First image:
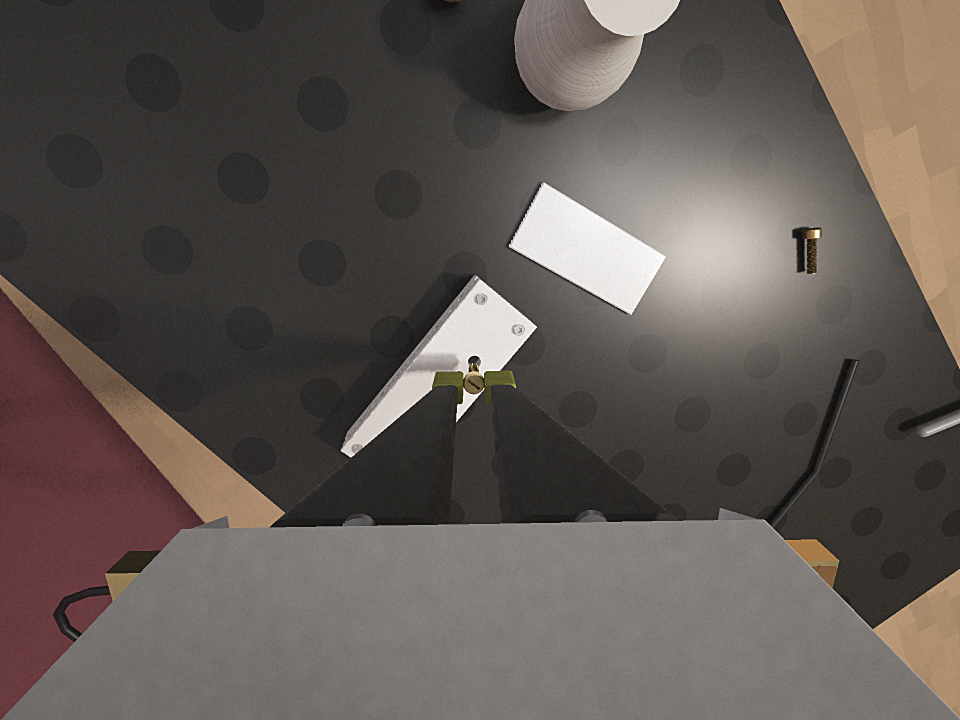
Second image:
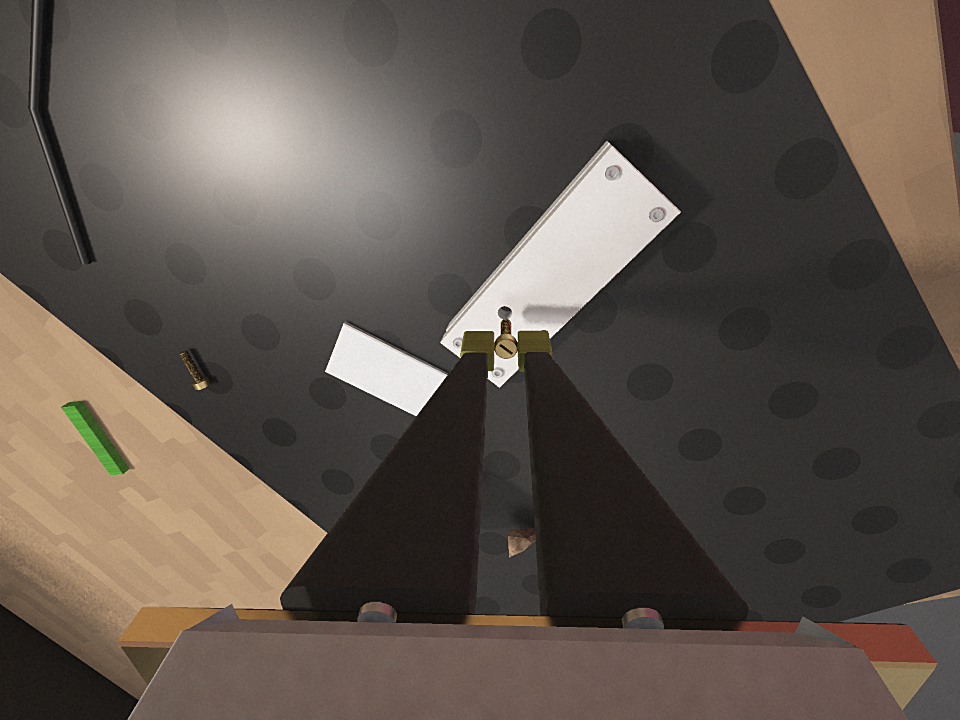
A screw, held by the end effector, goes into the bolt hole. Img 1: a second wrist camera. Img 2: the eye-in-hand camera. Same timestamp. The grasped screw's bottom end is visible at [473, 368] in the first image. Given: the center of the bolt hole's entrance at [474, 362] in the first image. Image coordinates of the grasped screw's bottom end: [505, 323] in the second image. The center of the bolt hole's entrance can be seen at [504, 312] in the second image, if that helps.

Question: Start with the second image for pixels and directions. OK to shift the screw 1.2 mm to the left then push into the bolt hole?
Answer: No. Tilt the screw's rear end 5° to the left, pivoting on its leading end. Then make that move, and slide it straight in.
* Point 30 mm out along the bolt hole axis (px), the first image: [482, 385]
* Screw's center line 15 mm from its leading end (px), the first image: [473, 380]
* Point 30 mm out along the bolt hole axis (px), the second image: [496, 350]
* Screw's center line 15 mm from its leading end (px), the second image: [506, 342]
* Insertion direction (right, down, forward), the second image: [0.14, -0.49, 0.86]
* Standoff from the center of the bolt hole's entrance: 8.9 mm
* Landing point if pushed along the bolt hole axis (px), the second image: [508, 313]
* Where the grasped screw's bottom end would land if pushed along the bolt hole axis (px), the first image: [471, 361]
